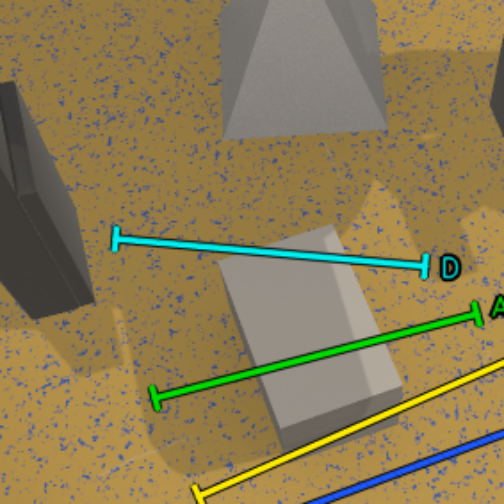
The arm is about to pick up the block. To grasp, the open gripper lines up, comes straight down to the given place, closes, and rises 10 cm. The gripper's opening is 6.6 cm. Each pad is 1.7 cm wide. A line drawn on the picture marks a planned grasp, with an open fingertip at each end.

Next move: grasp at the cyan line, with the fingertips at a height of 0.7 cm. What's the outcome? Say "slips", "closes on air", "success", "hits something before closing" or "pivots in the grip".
slips
